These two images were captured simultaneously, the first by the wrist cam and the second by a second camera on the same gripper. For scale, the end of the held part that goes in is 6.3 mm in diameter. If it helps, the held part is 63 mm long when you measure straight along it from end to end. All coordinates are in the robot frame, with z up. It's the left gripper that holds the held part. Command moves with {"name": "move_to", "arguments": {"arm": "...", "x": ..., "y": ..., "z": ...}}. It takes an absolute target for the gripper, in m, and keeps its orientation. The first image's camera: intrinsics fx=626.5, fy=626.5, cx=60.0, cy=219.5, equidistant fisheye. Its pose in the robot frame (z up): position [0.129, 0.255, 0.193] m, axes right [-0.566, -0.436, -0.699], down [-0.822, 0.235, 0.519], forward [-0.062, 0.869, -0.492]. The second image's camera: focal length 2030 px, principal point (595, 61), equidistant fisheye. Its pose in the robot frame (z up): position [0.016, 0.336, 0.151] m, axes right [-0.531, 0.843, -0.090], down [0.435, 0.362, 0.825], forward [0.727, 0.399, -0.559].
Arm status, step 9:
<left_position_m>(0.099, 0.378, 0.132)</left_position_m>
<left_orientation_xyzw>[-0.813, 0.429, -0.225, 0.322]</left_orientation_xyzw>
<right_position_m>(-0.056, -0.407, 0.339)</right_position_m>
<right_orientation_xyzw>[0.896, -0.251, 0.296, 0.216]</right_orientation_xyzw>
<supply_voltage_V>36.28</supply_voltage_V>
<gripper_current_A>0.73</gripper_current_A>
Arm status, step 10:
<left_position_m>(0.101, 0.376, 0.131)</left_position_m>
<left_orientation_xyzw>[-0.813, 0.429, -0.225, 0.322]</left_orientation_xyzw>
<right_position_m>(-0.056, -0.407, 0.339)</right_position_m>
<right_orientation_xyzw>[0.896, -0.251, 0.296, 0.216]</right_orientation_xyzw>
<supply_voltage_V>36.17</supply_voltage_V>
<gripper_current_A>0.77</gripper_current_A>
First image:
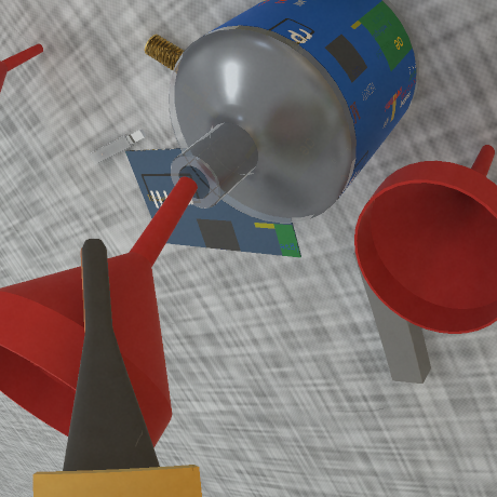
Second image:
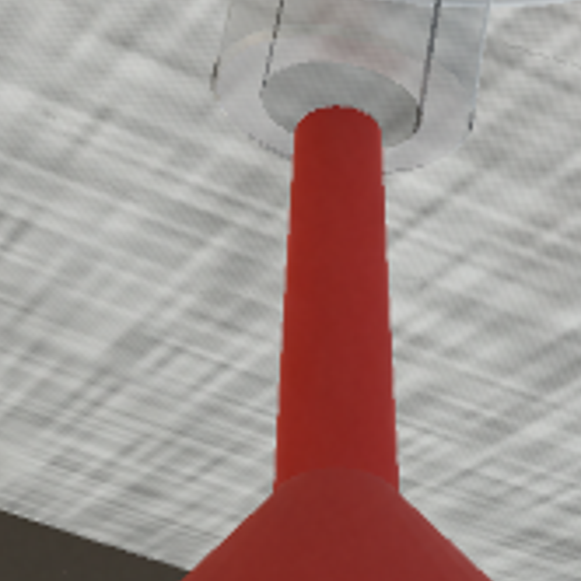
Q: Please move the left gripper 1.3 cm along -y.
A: {"name": "move_to", "arguments": {"arm": "left", "x": 0.101, "y": 0.363, "z": 0.131}}
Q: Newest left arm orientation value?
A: [-0.813, 0.429, -0.225, 0.322]
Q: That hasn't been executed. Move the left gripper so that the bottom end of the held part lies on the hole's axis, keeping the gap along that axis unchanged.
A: {"name": "move_to", "arguments": {"arm": "left", "x": 0.100, "y": 0.376, "z": 0.131}}
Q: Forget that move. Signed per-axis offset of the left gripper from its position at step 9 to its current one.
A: (0.002, -0.002, -0.001)
